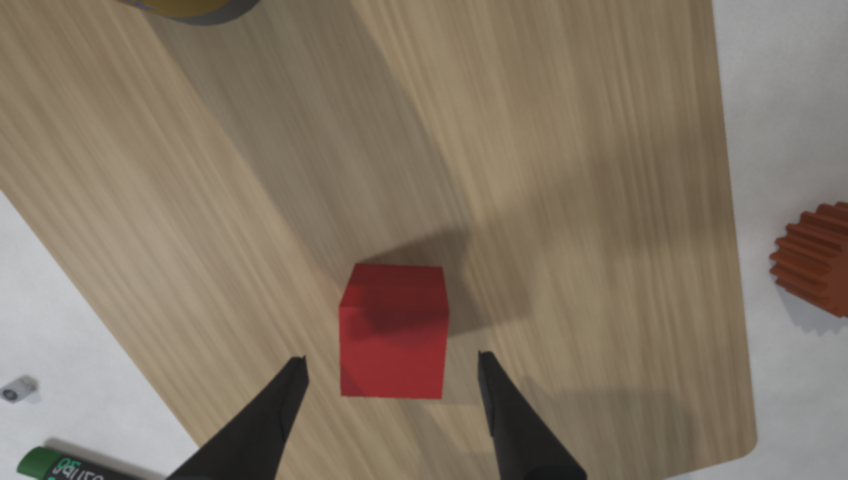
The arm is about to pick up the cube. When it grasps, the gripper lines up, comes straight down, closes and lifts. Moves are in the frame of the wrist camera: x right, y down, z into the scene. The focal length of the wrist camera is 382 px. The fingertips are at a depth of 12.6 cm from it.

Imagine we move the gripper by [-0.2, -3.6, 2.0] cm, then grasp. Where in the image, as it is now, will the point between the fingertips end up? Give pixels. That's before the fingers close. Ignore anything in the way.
[391, 254]

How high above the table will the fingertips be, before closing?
2.3 cm

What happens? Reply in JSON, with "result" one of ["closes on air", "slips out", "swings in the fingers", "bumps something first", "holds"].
{"result": "closes on air"}
